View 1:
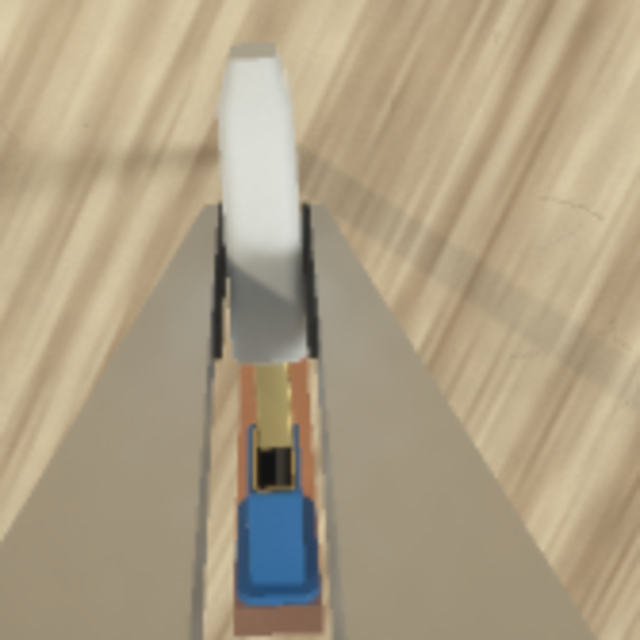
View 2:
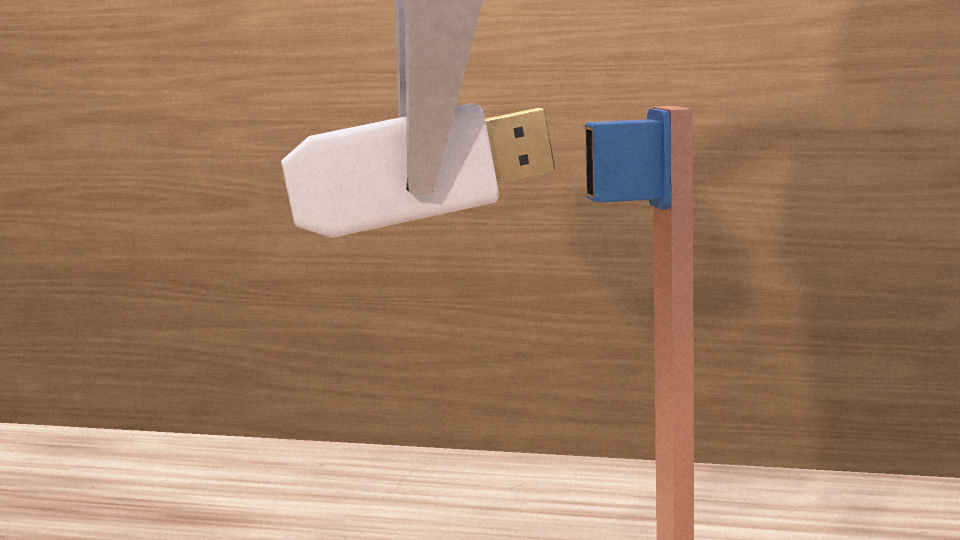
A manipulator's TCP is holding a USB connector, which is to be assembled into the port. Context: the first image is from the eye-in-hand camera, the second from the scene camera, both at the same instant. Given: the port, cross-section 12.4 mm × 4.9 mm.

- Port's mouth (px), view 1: (273, 457)
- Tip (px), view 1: (276, 425)
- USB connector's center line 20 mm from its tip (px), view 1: (266, 274)
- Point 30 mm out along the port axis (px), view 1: (266, 253)
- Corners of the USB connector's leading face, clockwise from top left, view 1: (259, 404), (291, 402), (293, 447), (258, 449)
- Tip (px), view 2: (547, 139)
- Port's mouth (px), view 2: (589, 162)
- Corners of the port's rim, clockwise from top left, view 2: (586, 128), (592, 130), (593, 196), (587, 193)
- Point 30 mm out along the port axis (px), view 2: (434, 169)
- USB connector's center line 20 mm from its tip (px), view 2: (445, 160)
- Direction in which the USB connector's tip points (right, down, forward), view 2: [0.96, -0.22, 0.16]
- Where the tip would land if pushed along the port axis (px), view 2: (588, 137)
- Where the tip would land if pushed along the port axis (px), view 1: (277, 480)
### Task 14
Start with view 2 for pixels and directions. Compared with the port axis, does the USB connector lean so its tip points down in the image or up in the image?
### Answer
Up
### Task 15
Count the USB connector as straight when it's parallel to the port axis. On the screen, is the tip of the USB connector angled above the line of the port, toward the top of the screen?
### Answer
Yes
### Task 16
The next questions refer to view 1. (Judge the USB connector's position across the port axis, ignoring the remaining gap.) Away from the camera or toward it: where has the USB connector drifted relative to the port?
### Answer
Toward it
